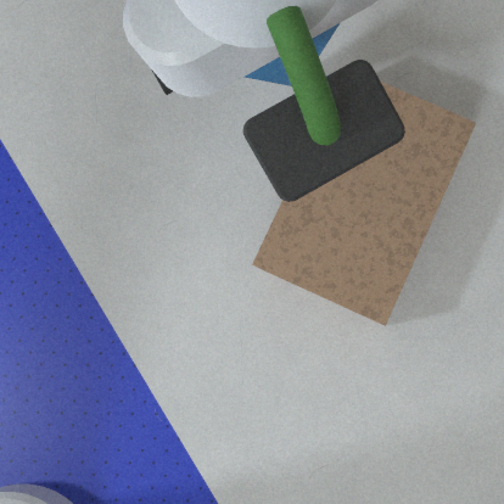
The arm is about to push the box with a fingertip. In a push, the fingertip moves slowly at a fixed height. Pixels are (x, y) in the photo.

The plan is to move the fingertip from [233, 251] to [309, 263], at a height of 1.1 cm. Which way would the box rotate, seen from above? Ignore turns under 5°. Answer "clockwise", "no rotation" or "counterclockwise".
counterclockwise
